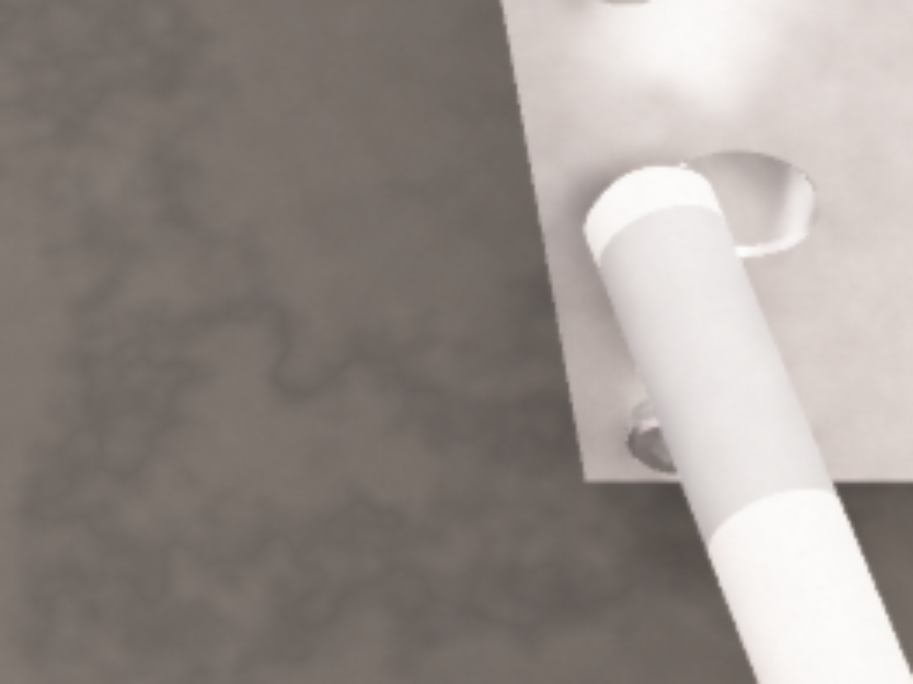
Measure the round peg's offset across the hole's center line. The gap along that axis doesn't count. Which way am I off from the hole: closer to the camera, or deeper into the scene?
Closer to the camera.
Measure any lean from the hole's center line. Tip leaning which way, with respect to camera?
Toward the camera.
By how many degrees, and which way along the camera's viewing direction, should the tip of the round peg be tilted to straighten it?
2° away from the camera
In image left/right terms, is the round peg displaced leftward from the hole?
Yes
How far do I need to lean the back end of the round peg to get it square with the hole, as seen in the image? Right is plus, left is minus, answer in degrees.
-21°
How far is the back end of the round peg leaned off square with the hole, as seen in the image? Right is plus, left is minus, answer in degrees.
21°
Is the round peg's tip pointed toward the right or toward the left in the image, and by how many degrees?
Toward the left, 21°
